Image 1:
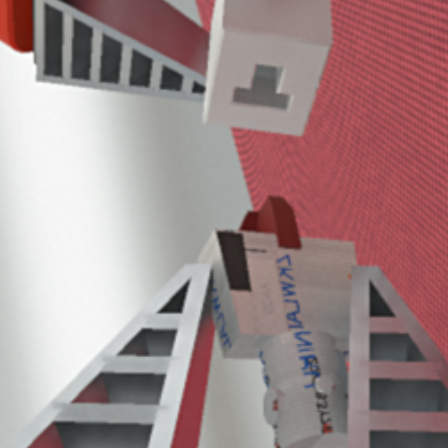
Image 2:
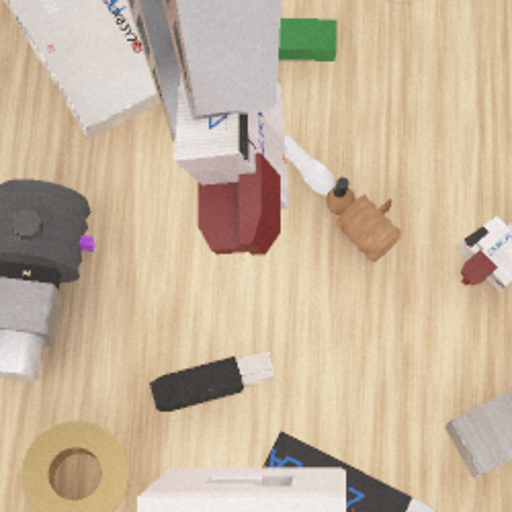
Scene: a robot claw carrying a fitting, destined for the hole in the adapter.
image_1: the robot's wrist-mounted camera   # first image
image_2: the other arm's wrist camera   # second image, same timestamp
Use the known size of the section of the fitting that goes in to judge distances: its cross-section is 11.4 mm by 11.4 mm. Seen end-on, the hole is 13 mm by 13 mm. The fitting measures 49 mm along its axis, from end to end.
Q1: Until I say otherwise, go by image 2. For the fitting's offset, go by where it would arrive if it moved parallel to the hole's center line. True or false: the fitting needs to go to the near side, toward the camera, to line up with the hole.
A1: True

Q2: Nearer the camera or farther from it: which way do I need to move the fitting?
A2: Nearer the camera.

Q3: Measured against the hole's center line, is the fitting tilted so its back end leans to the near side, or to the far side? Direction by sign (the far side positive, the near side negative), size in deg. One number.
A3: 10

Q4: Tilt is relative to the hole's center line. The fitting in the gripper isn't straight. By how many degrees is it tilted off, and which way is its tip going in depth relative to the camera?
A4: 10°, tip toward the camera

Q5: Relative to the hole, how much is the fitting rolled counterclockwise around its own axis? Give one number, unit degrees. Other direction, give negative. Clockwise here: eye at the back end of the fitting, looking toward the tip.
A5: -11
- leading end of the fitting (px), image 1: (268, 207)
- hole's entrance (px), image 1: (265, 87)
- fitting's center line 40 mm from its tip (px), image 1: (306, 396)
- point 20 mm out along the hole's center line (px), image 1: (263, 152)
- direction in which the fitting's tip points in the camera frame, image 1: [-0.18, -0.73, 0.66]
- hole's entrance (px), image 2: (251, 479)
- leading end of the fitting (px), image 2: (236, 250)
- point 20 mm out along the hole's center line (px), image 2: (249, 353)
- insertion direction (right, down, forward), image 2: [0.01, 1.00, 0.08]
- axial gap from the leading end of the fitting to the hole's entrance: 36.1 mm
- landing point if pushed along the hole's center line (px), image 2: (240, 478)
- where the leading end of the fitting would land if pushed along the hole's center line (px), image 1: (269, 82)

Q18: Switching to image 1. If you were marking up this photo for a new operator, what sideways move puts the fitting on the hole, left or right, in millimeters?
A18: Left, 1.1 mm

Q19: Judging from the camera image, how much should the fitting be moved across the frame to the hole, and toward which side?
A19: 1.1 mm toward the left
